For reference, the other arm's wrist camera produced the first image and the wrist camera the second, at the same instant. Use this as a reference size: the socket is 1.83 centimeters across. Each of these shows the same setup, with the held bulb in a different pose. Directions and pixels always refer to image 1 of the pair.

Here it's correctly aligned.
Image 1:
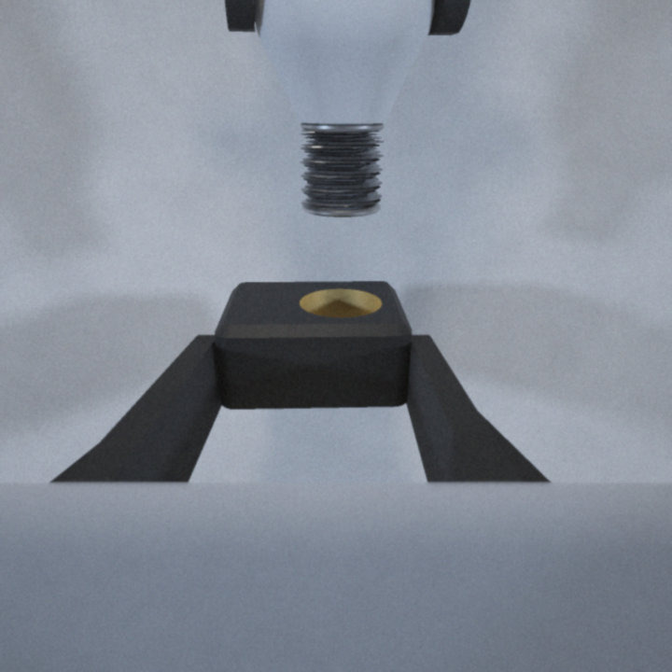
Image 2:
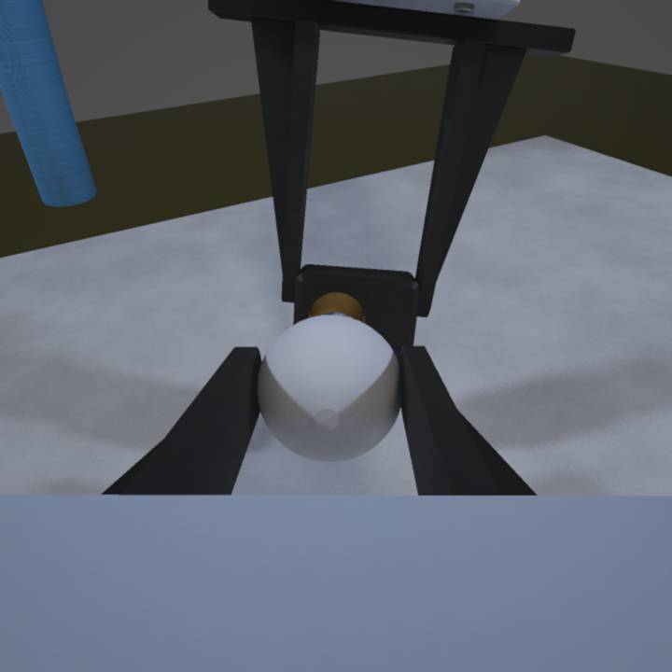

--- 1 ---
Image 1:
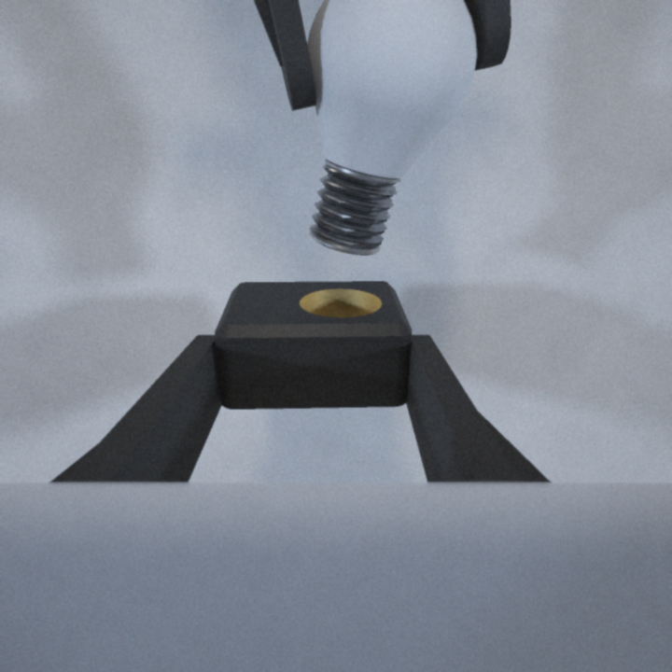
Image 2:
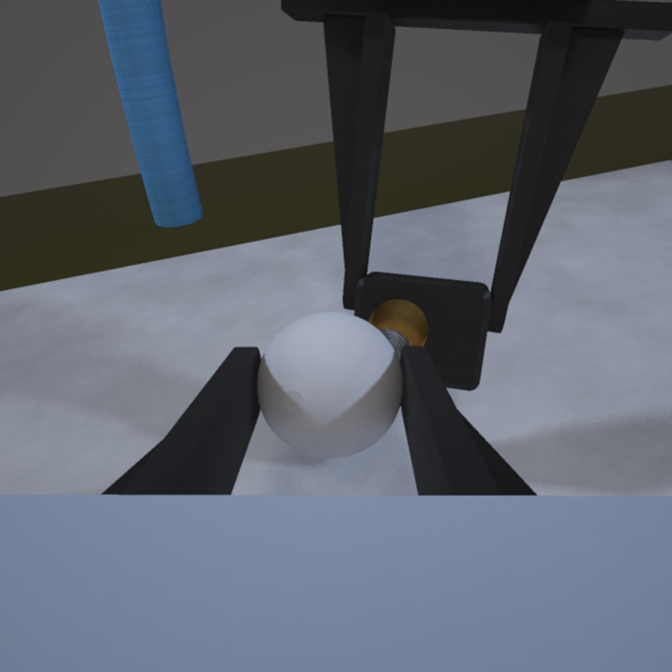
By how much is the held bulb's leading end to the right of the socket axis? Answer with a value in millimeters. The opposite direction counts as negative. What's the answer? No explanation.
0.7
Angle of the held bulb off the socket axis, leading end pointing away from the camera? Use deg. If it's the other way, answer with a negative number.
3
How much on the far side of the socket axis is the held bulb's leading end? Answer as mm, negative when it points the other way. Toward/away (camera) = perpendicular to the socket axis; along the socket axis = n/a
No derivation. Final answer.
5.8
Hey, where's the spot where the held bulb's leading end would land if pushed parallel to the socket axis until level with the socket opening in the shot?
(343, 293)

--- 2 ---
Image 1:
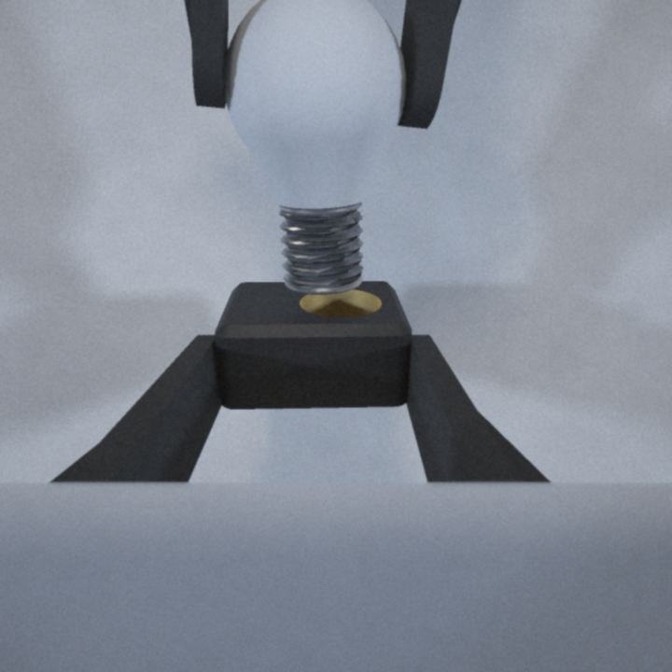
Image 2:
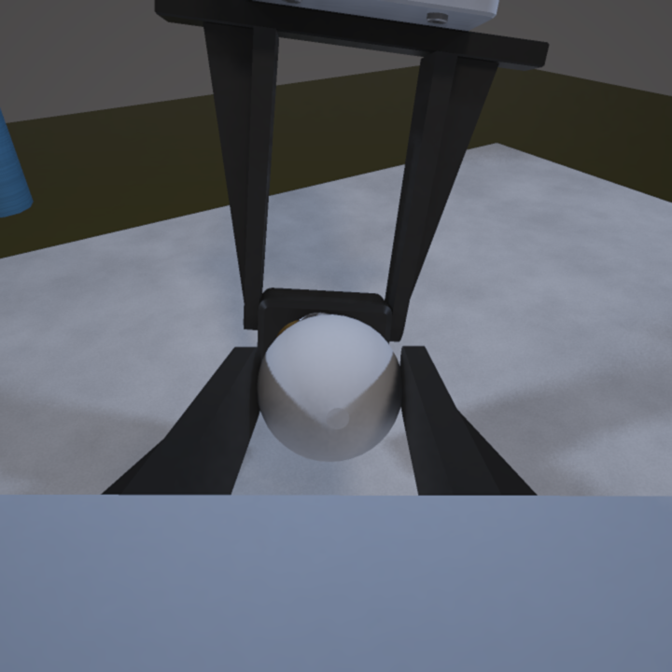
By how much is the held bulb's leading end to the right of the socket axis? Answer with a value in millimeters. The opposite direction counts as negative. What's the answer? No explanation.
-3.7
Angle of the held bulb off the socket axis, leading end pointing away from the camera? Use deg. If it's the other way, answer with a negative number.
0
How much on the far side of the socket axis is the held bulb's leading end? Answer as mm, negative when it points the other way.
-5.3
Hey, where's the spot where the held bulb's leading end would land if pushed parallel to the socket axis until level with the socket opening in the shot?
(323, 310)

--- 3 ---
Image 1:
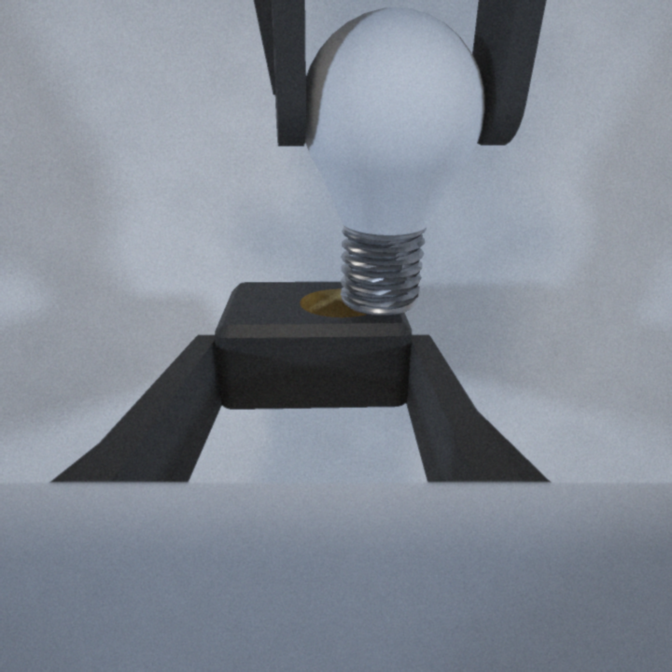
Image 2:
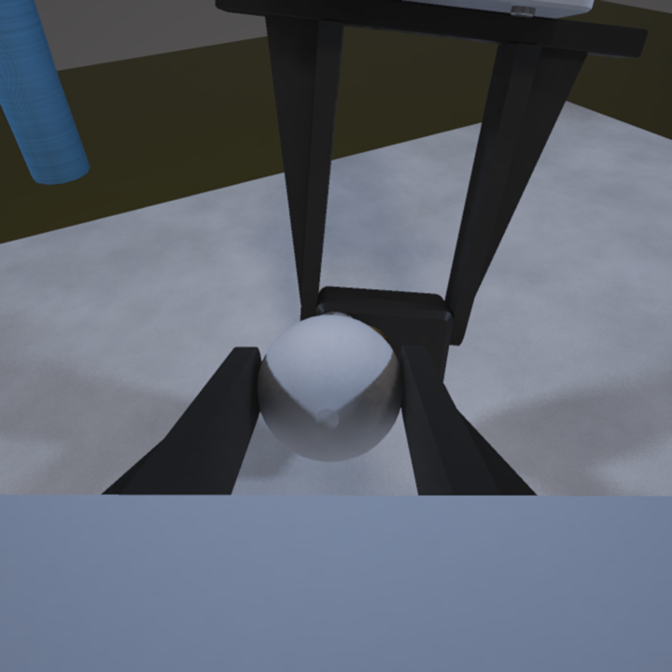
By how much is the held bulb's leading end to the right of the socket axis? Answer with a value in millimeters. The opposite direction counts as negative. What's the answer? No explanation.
8.5
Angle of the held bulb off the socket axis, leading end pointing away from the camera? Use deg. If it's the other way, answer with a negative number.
5
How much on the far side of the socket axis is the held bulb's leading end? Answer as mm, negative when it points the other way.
-4.4
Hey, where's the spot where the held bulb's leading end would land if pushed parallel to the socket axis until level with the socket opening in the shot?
(379, 310)
